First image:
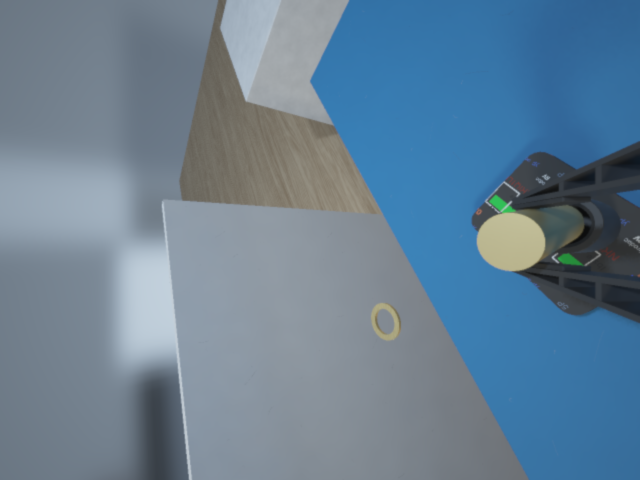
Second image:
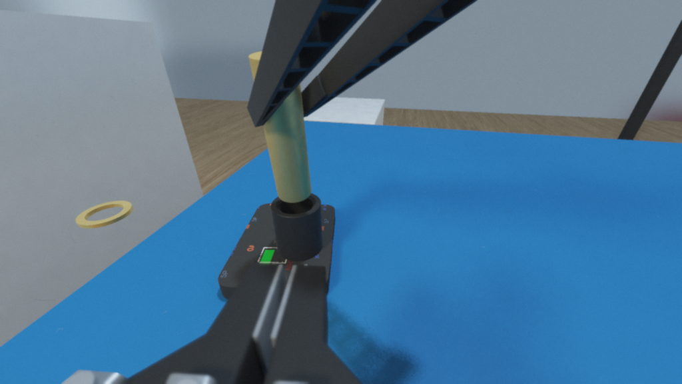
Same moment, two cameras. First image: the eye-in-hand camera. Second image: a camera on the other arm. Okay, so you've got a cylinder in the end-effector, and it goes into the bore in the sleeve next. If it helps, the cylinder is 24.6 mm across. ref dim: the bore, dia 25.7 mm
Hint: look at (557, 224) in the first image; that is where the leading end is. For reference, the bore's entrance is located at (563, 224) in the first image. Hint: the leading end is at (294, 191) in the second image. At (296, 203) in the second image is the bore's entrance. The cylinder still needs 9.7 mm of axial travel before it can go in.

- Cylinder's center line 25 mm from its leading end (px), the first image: (547, 227)
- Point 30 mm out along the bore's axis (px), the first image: (544, 222)
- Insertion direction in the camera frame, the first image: [0.83, 0.00, 0.55]
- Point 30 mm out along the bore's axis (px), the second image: (292, 166)
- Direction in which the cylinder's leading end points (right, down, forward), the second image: [0.01, 0.78, 0.63]
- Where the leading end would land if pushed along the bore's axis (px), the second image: (295, 203)
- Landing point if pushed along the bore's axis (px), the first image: (562, 224)
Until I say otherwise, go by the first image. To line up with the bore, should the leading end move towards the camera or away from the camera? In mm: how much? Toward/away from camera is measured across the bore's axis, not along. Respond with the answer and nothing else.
0.1 mm towards
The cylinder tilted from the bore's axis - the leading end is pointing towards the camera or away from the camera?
Away
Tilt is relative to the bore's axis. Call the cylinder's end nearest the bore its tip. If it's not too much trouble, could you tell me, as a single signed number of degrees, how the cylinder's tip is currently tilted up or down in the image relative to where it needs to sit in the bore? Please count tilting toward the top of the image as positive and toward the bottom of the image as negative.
+6°
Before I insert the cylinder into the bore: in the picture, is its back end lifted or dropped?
Dropped
